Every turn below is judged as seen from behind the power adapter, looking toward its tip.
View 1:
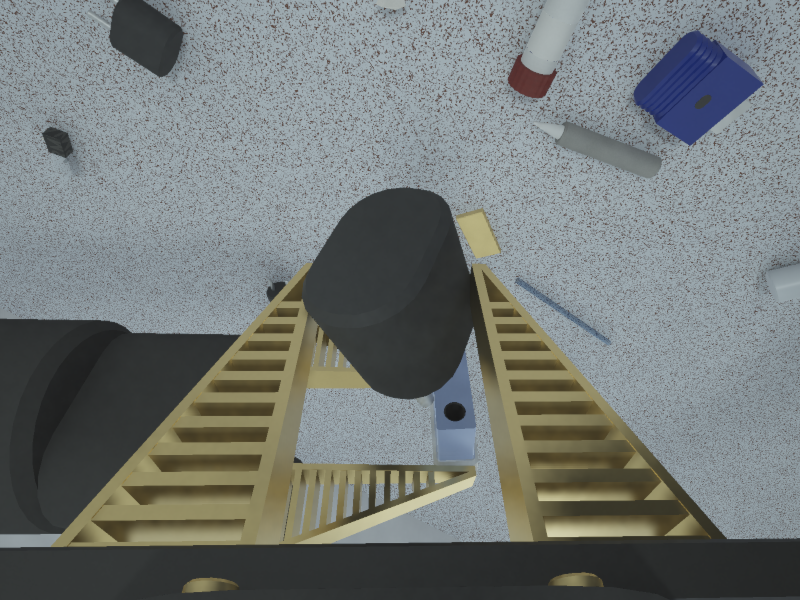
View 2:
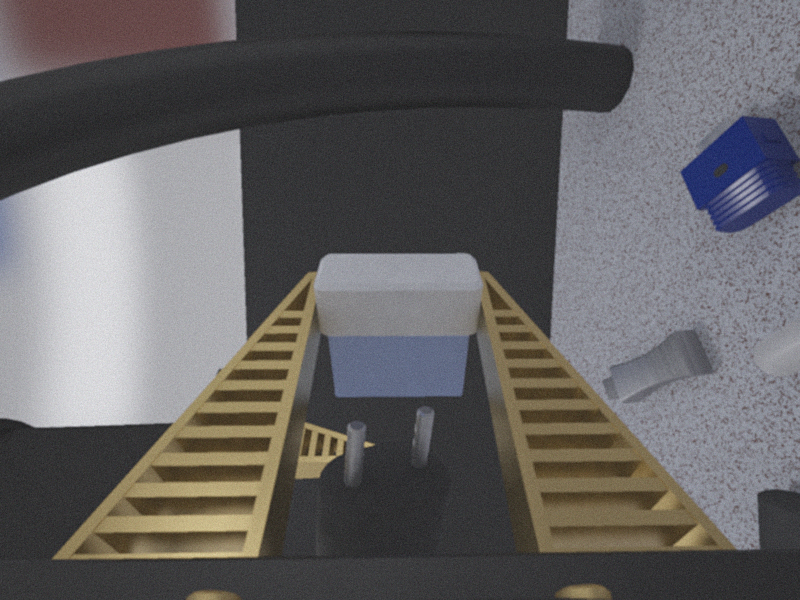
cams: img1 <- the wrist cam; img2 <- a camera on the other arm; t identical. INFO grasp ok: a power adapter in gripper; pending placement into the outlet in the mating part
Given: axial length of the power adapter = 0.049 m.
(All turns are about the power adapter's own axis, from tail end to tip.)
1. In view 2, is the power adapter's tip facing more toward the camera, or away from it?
toward
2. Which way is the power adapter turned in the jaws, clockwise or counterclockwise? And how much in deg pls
24 degrees clockwise
